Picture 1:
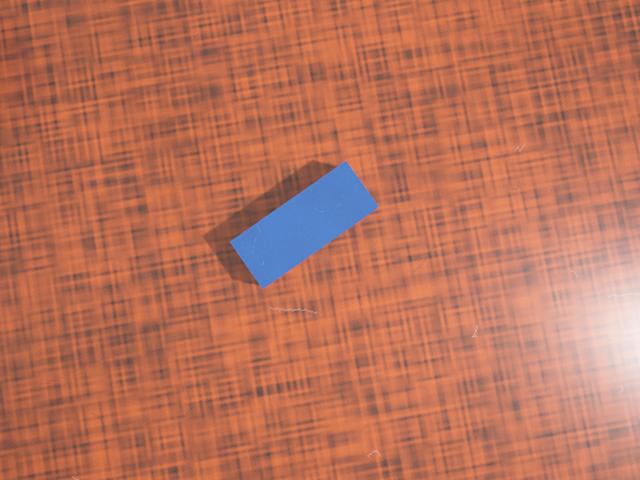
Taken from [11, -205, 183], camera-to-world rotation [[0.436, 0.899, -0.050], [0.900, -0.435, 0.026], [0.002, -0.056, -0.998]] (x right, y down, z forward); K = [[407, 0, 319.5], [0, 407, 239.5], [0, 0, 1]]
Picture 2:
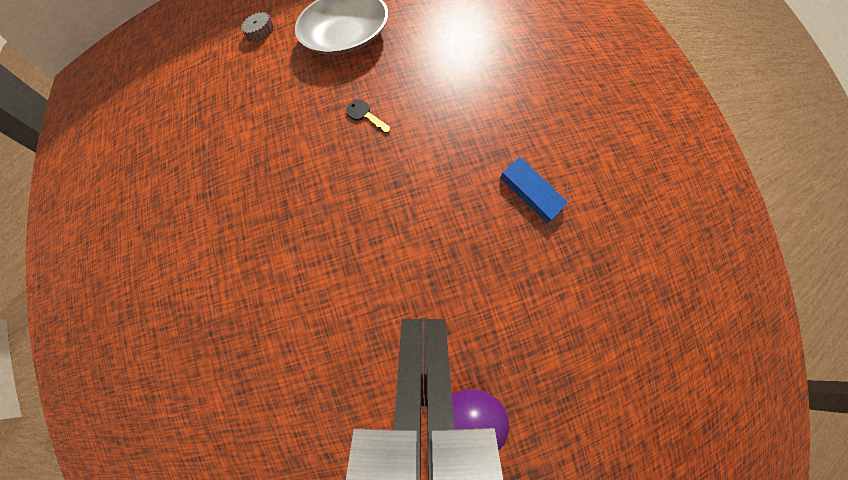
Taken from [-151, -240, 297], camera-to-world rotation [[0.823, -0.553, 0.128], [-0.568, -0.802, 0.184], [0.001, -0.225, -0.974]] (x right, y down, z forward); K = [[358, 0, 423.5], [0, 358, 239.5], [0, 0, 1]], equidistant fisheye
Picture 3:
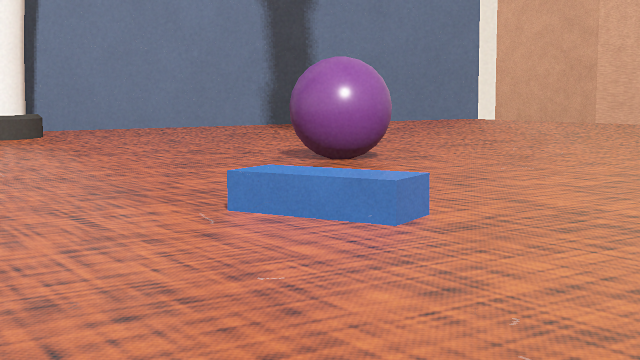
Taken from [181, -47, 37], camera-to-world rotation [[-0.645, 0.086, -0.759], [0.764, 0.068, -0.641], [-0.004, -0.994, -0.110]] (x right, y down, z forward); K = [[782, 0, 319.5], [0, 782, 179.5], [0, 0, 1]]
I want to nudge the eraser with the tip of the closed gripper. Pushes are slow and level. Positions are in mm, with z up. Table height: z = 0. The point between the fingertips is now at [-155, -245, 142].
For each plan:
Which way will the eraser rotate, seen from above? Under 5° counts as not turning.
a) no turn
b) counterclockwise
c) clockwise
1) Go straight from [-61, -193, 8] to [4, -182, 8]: c
